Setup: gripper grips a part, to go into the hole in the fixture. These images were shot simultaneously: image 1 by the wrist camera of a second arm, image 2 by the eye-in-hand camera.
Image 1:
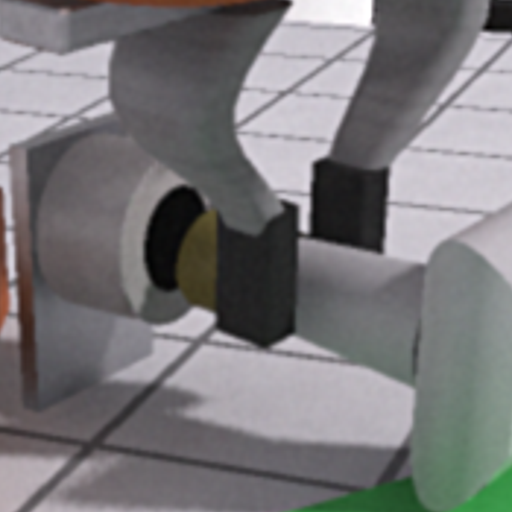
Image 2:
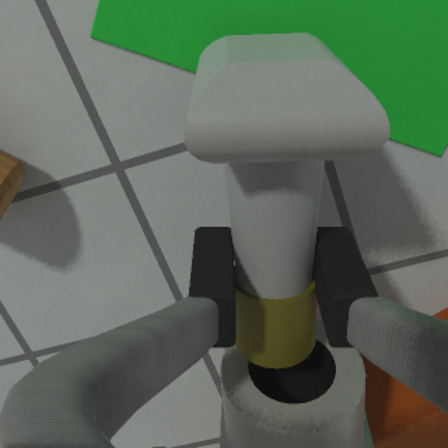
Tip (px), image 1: (207, 257)
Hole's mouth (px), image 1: (176, 238)
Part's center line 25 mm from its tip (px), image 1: (320, 293)
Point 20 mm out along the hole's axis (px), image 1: (268, 259)
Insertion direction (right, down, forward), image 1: [-0.80, -0.24, 0.55]
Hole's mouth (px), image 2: (291, 365)
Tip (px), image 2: (274, 338)
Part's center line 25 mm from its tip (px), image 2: (273, 244)
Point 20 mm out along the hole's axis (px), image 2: (288, 294)
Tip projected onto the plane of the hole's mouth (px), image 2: (275, 353)
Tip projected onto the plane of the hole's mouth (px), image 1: (188, 252)
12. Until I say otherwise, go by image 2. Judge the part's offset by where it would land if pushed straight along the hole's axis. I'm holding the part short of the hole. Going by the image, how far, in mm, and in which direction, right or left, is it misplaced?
3.6 mm, left
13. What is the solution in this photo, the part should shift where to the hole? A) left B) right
B
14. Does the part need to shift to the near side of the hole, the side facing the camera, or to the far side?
near
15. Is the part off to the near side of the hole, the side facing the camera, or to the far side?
far
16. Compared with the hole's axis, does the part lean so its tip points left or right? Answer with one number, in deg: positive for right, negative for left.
-2
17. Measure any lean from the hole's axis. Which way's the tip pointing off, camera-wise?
Toward the camera.
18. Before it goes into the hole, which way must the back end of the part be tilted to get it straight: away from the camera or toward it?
The back end must be tilted 3° toward the camera.
